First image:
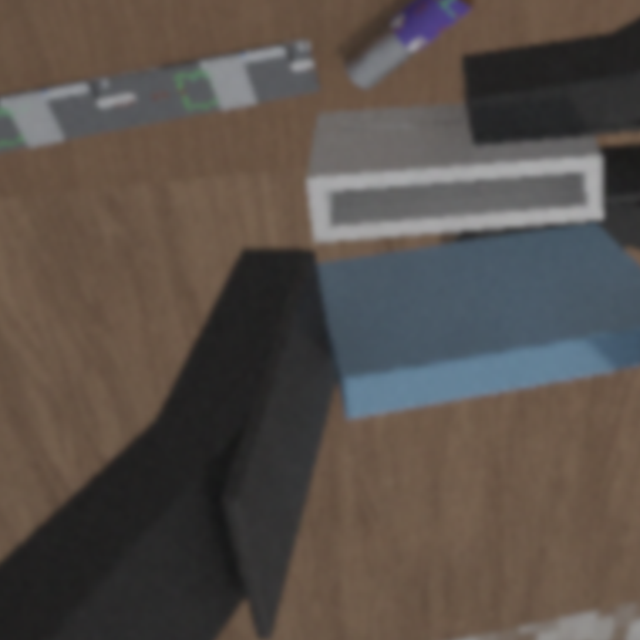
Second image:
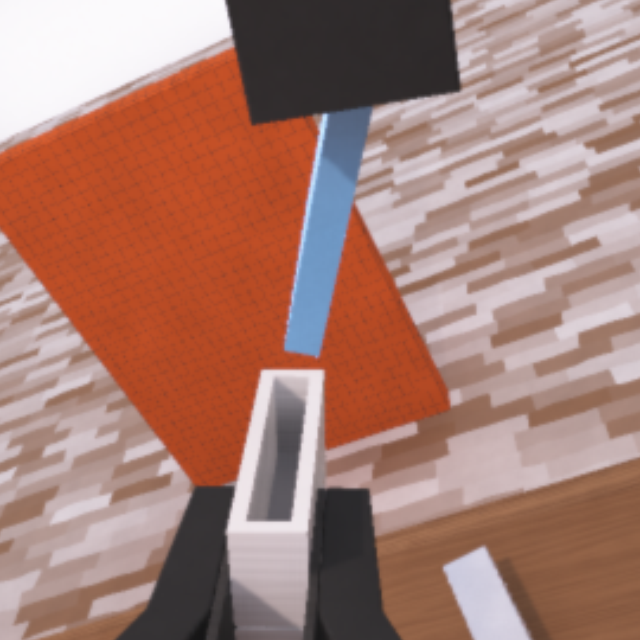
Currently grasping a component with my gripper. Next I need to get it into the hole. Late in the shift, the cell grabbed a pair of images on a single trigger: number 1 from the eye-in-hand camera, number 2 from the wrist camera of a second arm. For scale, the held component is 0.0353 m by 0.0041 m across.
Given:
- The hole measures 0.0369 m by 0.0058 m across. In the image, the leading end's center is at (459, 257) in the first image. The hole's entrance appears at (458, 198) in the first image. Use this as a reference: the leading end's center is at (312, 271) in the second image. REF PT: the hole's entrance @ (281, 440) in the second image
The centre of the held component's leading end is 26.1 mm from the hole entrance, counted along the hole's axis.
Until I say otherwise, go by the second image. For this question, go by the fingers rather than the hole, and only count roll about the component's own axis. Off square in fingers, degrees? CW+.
-3°
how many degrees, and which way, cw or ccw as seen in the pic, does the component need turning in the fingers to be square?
3° cw
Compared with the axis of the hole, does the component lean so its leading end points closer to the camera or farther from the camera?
farther
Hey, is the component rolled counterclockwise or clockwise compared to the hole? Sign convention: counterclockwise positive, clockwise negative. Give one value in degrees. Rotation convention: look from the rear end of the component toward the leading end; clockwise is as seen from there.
0
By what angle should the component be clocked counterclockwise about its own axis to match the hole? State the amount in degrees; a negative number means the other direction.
0
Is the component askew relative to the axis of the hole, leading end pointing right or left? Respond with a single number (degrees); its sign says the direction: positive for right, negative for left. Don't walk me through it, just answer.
-10
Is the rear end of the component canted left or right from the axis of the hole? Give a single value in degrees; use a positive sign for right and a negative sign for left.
10
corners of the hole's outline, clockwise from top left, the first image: (324, 190), (586, 170), (587, 206), (328, 227)
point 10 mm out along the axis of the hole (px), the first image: (460, 231)
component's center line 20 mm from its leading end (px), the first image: (491, 310)
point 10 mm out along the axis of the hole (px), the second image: (279, 379)
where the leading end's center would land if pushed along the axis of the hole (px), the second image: (316, 439)
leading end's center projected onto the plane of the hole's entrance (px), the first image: (453, 168)
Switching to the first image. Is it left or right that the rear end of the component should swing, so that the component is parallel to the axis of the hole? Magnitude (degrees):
9° left
